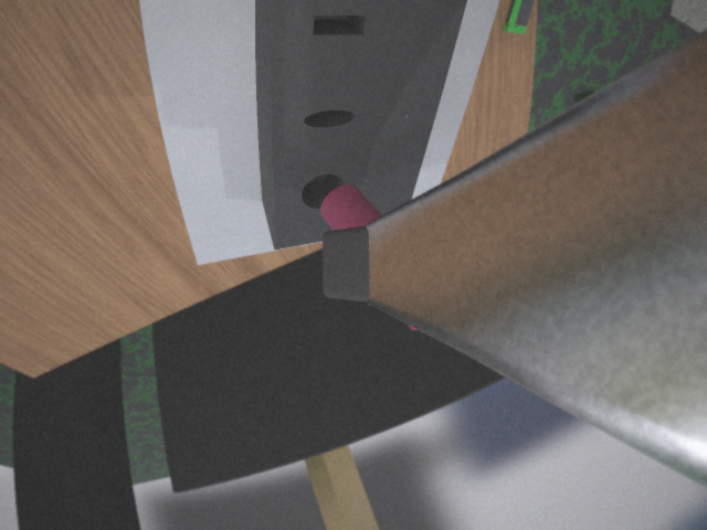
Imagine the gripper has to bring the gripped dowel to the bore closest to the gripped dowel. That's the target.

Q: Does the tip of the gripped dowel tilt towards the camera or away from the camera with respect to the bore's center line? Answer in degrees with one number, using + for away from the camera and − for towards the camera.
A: -7
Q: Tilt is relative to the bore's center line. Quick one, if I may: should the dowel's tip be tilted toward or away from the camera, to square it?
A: Away
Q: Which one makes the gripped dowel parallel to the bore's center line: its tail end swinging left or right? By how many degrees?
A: Left, 14°
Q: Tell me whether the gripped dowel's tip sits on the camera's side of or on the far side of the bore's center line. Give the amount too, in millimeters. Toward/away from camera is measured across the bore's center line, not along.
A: Camera's side, 3 mm
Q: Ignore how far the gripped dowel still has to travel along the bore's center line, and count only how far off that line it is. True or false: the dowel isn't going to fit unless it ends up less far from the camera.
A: False
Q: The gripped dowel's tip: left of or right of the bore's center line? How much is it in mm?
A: Right, 2 mm
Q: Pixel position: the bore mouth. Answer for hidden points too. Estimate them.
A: x=323, y=191
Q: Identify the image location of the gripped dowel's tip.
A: x=338, y=200
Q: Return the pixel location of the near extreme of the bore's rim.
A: x=316, y=176
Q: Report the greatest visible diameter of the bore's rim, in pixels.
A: 45 px
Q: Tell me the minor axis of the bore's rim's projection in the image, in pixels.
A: 32 px
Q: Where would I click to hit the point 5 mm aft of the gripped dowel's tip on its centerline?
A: x=350, y=214
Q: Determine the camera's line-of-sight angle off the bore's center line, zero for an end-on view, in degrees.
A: 45°
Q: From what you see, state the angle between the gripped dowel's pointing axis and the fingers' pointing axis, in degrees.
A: 48°
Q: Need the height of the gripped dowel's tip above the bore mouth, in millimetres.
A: 8 mm
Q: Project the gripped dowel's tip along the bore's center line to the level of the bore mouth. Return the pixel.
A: x=329, y=179
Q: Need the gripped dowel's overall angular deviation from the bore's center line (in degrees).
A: 16°
